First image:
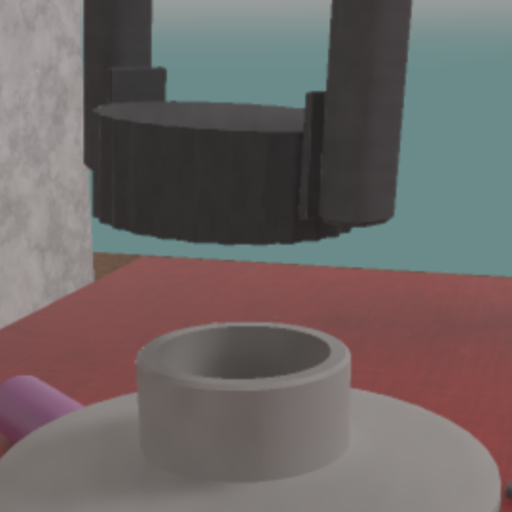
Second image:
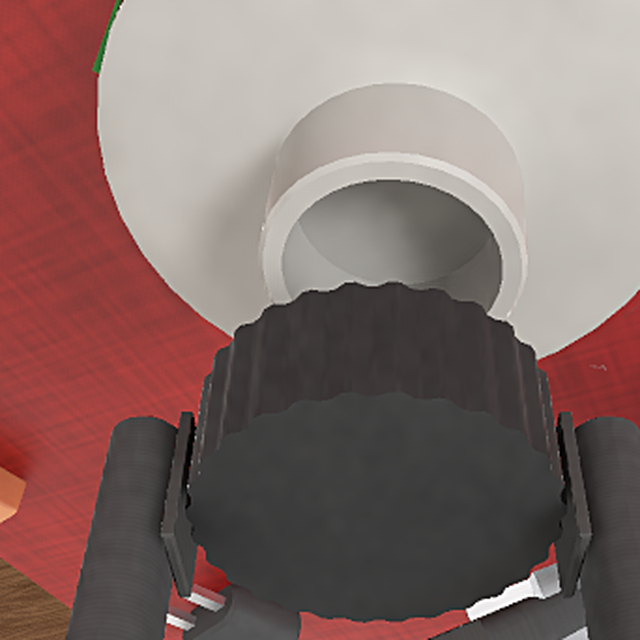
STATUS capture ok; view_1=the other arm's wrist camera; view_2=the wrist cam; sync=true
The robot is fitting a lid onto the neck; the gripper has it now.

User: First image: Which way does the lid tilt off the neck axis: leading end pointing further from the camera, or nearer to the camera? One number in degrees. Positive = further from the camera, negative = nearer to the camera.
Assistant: 1

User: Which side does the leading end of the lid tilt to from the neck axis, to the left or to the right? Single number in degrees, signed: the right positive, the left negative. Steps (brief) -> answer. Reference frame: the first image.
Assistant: Leading end at (225, 215)
10 mm back along its center line: (227, 152)
If it were straight, that would be at (224, 151)
The difference has a component of 3.7 px to the right
At about 6.47 px/mm, that's 3.7 / 6.47 = 0.6 mm
Its tail end leans asin(0.6 / 10) = 3° that way, so its leading end points to the left
Answer: -3

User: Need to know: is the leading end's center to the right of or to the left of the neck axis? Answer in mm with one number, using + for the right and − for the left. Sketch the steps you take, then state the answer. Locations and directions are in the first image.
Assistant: Leading end at (225, 215), neck at (243, 350)
Gap along the axis ≈ 22.7 mm
Pushed straight on, it lands at (228, 353)
Its miss has a component of 15.4 px to the left
Scale that way ≈ 6.11 px/mm
Offset = 15.4 / 6.11 = 2.5 mm
Answer: -2.5

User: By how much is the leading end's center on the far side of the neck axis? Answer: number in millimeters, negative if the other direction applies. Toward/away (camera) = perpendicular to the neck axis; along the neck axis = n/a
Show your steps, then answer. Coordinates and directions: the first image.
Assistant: The first image: leading end at (225, 215), neck at (243, 350)
The second image: leading end at (376, 419), neck at (391, 274)
Let g be the gap along the axis, d the offset away from the first image's camera, and s the offset to the right in the first image
s ≈ -2.5 mm
In the first image it looks 21.2 mm out along the axis: 0.95 g + 0.3 d = 21.2
In the second image it looks -0.7 mm across the axis (right is positive): -0.74 d + 0.68 s = -0.7
Solving: g = 22.7 mm, d = -1.4 mm
Answer: -1.4
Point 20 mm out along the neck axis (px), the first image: (241, 230)
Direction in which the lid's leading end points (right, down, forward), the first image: [-0.05, 0.96, 0.28]
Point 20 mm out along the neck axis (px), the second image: (384, 386)
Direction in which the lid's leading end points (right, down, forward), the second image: [0.00, -0.79, 0.61]
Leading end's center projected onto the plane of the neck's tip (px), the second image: (385, 290)

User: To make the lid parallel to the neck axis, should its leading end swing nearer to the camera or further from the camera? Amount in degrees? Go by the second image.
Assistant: Nearer, 2°

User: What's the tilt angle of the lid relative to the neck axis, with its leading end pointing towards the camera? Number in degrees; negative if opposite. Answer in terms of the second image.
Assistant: -2
